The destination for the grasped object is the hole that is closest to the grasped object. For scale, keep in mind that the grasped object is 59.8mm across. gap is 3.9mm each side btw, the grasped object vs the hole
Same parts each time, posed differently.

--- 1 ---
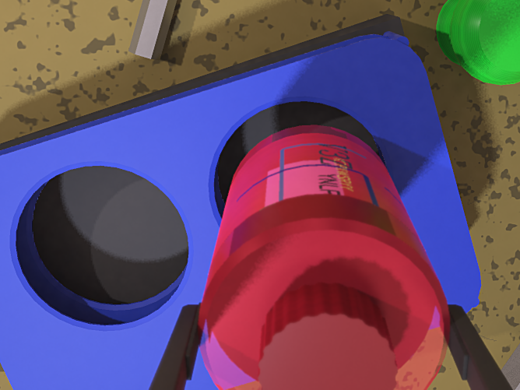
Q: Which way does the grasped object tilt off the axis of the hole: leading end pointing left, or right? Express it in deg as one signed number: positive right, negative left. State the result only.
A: 1
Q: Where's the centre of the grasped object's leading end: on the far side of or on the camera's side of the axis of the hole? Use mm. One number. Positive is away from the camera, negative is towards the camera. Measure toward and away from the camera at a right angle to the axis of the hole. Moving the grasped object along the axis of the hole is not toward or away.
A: 1.6
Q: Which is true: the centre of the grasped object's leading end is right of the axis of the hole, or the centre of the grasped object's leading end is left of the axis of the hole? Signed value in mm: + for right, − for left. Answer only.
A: 2.8
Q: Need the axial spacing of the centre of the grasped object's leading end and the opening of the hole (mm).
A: 12.6

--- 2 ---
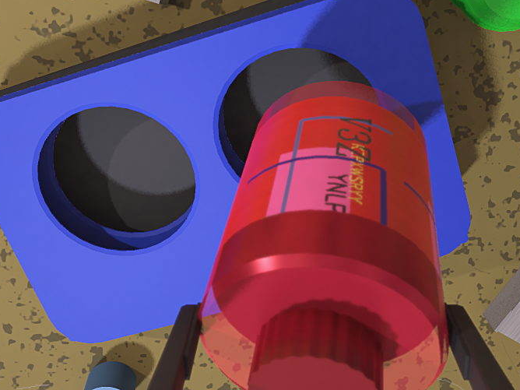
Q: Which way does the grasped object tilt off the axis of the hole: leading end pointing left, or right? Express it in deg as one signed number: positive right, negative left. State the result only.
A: 7
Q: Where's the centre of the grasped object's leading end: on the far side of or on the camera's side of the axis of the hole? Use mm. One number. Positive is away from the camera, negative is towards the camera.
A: -3.1
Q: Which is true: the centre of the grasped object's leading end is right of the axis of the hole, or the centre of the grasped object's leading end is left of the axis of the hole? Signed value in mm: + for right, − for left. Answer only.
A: 13.9
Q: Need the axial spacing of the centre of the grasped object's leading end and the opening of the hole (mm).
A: 33.3

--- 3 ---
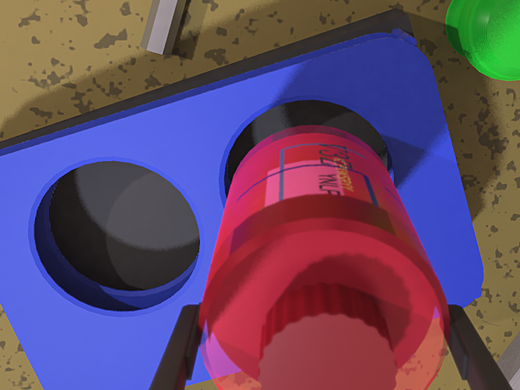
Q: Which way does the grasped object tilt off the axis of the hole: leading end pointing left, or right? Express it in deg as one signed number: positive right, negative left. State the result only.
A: 0
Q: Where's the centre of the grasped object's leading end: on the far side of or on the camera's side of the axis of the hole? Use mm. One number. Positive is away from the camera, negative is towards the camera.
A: 0.0
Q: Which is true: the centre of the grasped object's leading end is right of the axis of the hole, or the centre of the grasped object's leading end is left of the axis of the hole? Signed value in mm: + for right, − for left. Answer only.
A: 0.0
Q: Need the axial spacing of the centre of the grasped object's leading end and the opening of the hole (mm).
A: 18.3

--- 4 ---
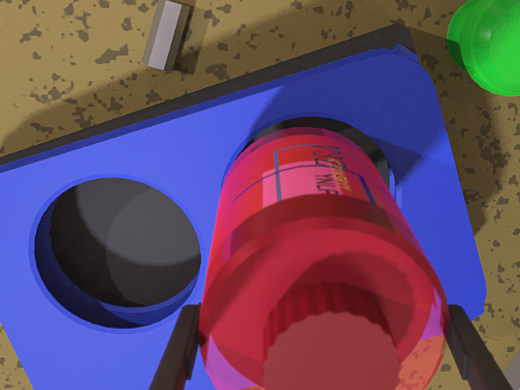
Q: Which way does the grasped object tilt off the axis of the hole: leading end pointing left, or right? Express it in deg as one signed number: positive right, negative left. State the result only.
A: -3
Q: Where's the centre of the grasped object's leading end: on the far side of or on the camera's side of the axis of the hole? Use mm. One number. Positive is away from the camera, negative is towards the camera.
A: -5.3
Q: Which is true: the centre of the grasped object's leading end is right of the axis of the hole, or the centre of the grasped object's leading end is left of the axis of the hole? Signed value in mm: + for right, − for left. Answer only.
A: -3.4
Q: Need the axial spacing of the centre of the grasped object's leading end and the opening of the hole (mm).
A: 15.9

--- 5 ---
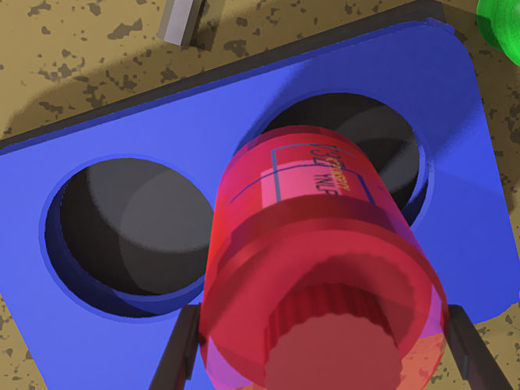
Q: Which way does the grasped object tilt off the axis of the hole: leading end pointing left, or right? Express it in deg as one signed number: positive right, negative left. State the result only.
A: -4
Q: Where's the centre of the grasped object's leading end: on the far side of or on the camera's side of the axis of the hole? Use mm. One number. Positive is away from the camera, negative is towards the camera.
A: 3.7
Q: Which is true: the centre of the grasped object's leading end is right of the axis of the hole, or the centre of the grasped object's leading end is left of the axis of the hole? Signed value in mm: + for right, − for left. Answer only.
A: -15.2
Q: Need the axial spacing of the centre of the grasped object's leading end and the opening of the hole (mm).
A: 5.6

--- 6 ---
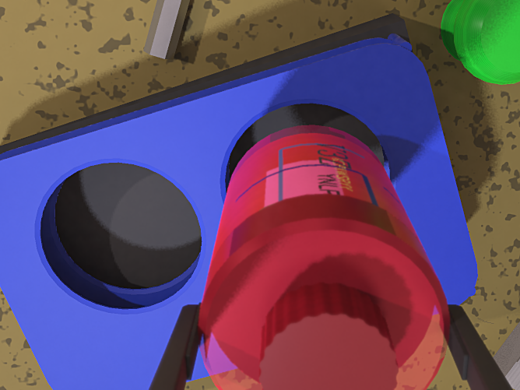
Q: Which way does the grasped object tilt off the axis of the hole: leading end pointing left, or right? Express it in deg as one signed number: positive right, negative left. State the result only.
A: -1
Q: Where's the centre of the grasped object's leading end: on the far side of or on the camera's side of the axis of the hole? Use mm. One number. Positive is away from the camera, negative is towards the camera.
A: -3.0
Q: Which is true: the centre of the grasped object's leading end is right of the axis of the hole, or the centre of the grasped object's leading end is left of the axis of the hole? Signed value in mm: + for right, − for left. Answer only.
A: -0.2
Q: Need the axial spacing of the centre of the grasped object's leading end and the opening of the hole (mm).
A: 24.5
